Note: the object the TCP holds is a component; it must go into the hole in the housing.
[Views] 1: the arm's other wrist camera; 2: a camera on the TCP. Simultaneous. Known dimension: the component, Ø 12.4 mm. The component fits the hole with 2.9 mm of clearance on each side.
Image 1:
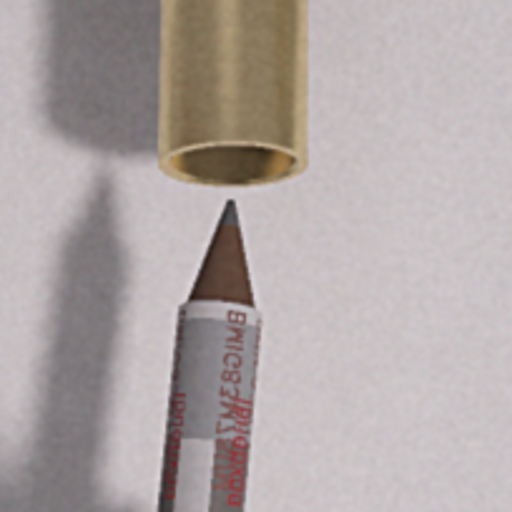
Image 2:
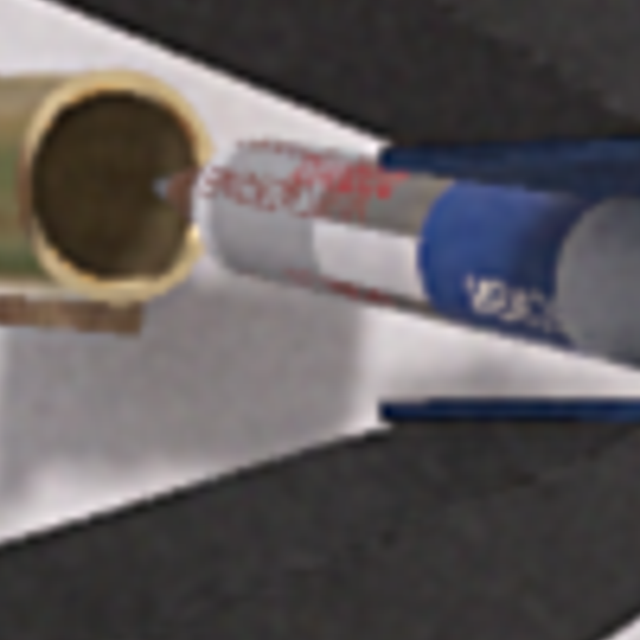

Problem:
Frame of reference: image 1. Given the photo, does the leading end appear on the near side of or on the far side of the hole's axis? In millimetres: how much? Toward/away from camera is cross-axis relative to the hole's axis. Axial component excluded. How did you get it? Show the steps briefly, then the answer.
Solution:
Image 1: leading end at (231, 200), hole at (232, 166)
Image 2: leading end at (162, 187), hole at (121, 185)
Let g be the gap along the axis, d the offset away from image 1's camera, and s the offset to the right in image 1
s ≈ -0.2 mm
In image 1 it looks 5.0 mm out along the axis: 0.95 g + 0.3 d = 5.0
In image 2 it looks 3.7 mm out along the axis: 0.52 g + 0.85 d - 0.05 s = 3.7
Solving: g = 4.8 mm, d = 1.4 mm
So: Far side, 1.4 mm
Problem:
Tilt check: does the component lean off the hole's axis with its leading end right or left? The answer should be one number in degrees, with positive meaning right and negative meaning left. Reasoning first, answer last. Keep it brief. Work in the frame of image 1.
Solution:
Leading end at (231, 200)
30 mm back along its center line: (211, 400)
If it were straight, that would be at (229, 403)
The difference has a component of 17.6 px left
At about 6.88 px/mm, that's 17.6 / 6.88 = 2.6 mm
Its rear end leans asin(2.6 / 30) = 5° that way, so its leading end points right
So: 5
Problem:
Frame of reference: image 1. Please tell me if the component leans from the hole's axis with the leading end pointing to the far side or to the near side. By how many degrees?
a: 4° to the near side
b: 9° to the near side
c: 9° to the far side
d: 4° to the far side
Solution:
d
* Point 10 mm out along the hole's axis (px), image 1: (231, 233)
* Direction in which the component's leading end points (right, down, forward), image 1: [0.10, -0.99, 0.13]
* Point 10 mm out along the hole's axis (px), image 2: (180, 187)
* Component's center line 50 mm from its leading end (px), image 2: (475, 250)
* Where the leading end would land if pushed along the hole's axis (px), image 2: (134, 187)
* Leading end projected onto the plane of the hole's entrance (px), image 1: (231, 169)
